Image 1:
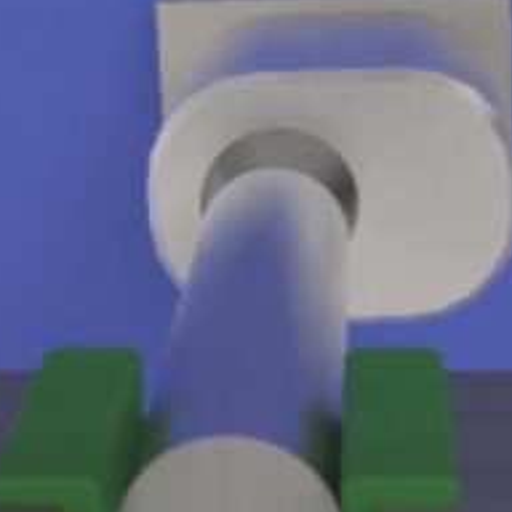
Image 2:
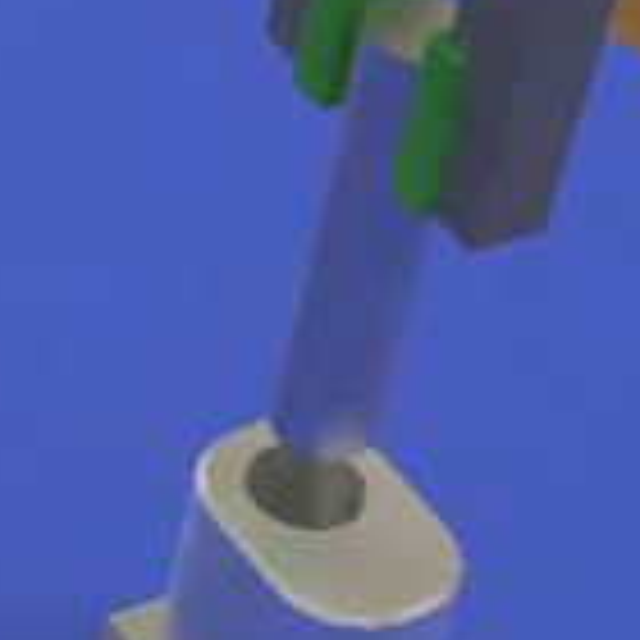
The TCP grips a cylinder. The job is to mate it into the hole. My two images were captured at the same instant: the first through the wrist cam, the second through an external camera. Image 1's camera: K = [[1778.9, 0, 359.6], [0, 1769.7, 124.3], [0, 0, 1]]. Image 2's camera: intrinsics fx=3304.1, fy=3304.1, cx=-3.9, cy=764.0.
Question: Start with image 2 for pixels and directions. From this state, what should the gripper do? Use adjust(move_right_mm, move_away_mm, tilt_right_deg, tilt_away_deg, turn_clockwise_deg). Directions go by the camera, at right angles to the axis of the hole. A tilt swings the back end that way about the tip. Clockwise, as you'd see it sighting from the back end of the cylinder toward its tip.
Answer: adjust(0.0, 0.0, 0, 0, 0)
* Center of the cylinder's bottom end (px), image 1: [274, 238]
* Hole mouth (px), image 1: [279, 204]
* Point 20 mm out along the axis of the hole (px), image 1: [270, 266]
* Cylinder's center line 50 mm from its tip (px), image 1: [242, 456]
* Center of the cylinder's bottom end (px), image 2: [322, 422]
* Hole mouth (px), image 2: [305, 485]
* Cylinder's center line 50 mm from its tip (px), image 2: [403, 114]
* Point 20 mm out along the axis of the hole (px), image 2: [335, 373]
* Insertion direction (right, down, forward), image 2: [-0.12, 0.66, 0.74]
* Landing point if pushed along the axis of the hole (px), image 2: [305, 485]
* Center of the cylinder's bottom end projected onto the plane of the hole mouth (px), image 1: [279, 204]
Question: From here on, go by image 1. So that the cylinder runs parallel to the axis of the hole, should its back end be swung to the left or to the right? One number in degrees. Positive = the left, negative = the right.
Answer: 0
